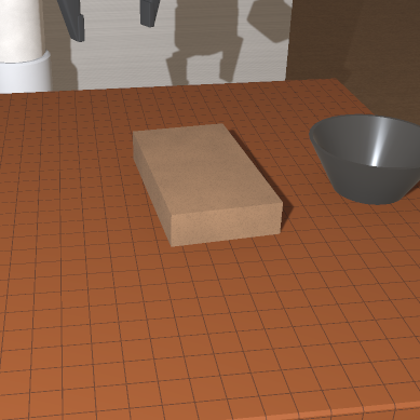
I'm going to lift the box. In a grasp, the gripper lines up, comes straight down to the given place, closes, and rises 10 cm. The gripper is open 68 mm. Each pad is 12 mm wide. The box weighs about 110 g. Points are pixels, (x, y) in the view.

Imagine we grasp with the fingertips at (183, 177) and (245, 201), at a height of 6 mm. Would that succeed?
No
